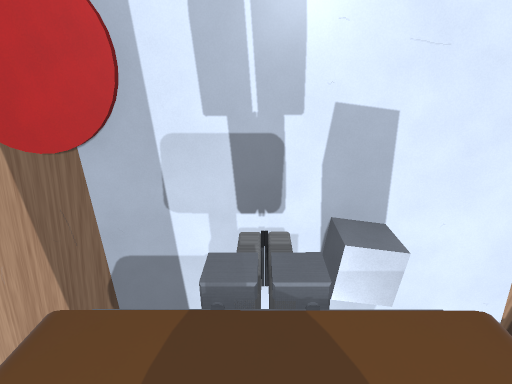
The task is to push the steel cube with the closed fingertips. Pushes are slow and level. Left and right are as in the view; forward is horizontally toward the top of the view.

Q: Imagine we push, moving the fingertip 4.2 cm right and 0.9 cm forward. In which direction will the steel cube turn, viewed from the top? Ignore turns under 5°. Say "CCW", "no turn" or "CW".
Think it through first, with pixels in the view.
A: The push goes from (264, 248) to (341, 235).
In the view, it goes mostly right.
The center of mass is at (359, 259).
The push's line passes above the center of mass.
Pushing right, above the center of mass, turns it clockwise.
Answer: CW

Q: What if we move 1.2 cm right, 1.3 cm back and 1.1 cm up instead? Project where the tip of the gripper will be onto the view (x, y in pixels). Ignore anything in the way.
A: (287, 281)
